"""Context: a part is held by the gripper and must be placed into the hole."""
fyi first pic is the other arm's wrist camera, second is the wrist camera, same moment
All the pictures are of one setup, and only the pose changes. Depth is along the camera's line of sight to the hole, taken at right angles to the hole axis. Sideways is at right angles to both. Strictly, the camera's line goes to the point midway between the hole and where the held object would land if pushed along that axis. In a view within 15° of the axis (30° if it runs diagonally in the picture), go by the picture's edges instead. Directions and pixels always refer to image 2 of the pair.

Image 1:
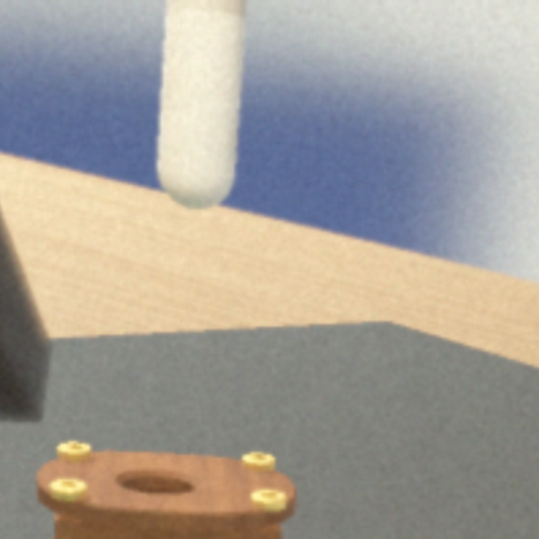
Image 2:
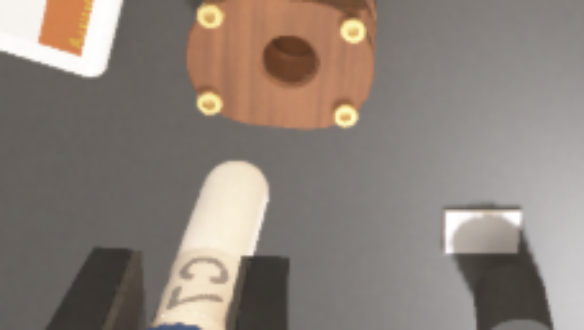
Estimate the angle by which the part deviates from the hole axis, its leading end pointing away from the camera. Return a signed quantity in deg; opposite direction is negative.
-1
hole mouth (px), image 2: [288, 61]
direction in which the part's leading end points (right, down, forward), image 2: [-0.03, -0.49, 0.87]

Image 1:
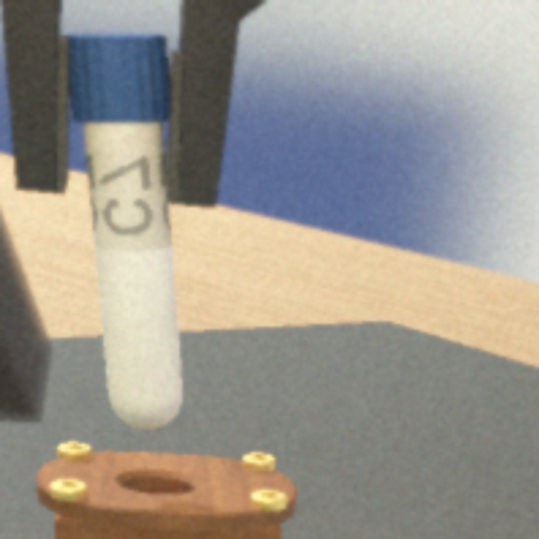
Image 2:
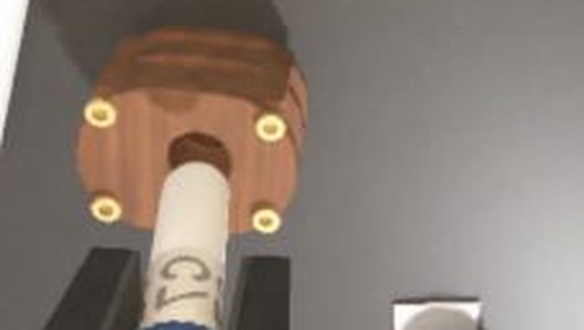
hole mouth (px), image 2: [197, 161]
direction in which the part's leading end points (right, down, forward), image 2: [-0.18, -0.48, 0.86]

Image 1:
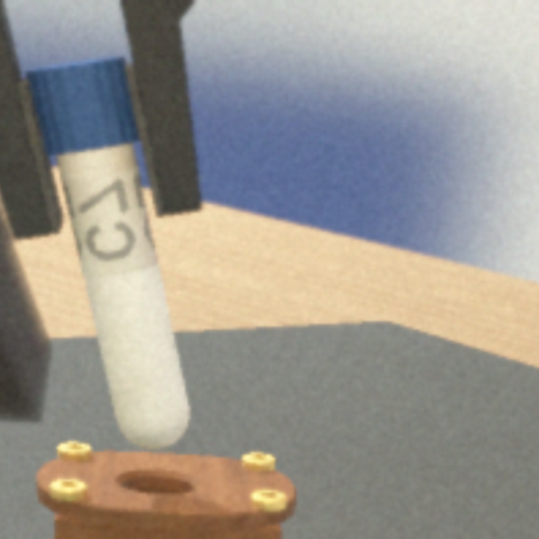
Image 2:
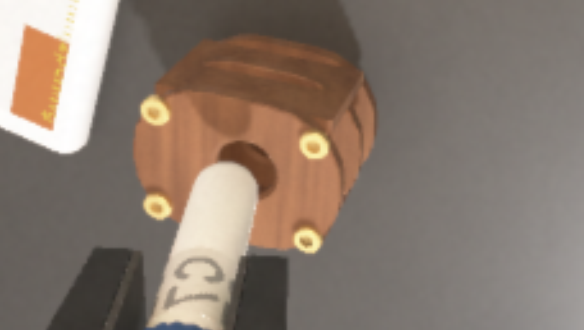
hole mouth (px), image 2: [243, 170]
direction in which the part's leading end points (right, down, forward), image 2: [-0.07, -0.49, 0.87]

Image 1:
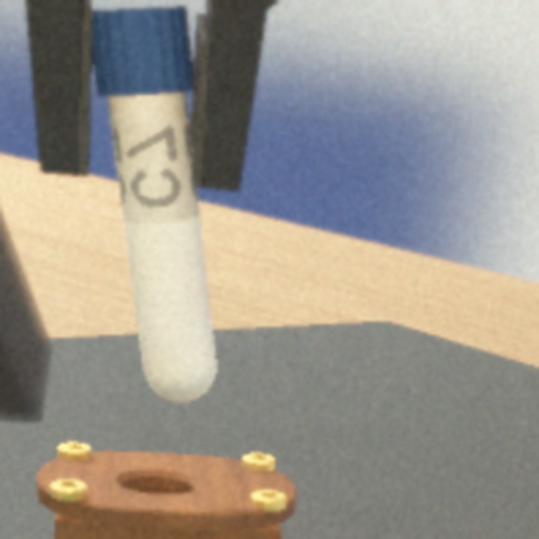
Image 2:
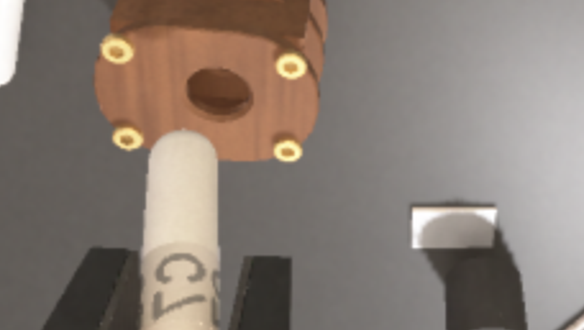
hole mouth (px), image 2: [216, 95]
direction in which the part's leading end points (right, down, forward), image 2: [-0.20, -0.66, 0.72]

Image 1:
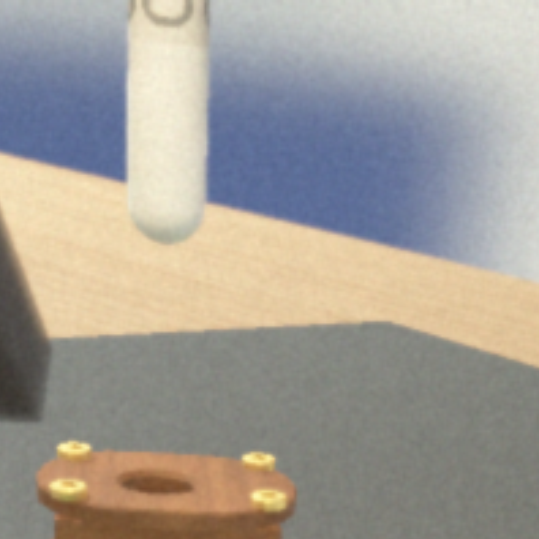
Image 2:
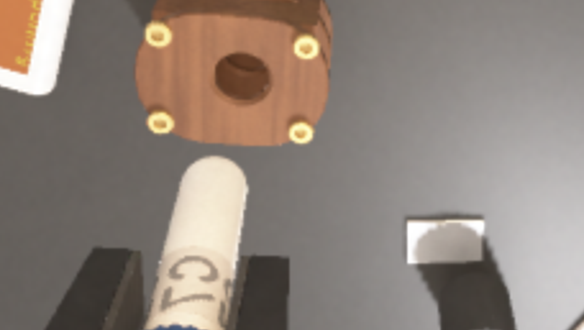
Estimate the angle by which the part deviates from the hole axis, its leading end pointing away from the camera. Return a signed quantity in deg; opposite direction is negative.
-1
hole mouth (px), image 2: [240, 78]
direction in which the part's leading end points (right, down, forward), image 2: [-0.10, -0.52, 0.85]
